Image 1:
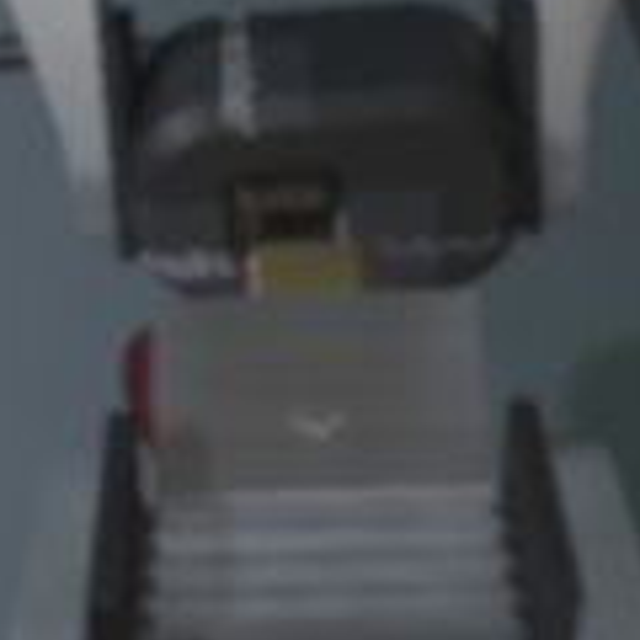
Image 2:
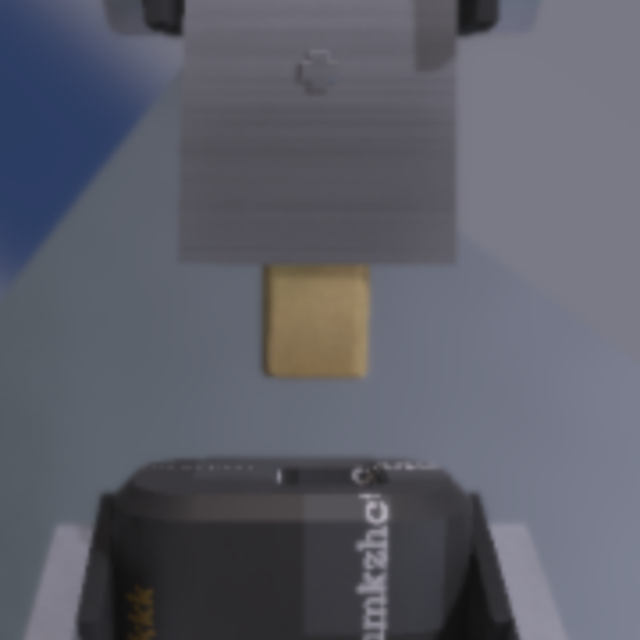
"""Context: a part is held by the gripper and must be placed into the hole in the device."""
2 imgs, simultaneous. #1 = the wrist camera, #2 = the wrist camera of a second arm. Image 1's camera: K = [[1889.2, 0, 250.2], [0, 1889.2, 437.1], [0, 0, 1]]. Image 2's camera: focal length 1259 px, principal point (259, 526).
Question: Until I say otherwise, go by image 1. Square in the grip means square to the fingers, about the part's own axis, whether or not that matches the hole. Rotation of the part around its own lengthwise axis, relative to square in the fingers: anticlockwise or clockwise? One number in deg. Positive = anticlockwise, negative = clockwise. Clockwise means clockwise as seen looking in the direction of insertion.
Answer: 0

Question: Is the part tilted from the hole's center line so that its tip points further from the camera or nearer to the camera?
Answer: further

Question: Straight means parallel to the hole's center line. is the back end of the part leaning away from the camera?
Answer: no

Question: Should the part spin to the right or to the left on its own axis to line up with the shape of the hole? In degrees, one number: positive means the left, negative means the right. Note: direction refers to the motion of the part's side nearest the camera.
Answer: +2
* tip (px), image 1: (309, 291)
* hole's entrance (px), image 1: (288, 224)
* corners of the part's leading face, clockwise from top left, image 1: (251, 244), (365, 241), (365, 336), (255, 340)
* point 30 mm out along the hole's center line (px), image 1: (299, 457)
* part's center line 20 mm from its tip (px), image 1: (318, 445)
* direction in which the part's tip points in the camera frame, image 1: [-0.01, -0.59, 0.81]
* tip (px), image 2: (314, 369)
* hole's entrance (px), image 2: (328, 473)
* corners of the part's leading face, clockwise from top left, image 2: (266, 361), (361, 362), (365, 378), (263, 377)
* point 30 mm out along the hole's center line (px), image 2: (333, 124)
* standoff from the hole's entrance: 9.3 mm
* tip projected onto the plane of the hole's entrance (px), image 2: (313, 472)
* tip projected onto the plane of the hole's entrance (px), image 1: (305, 227)
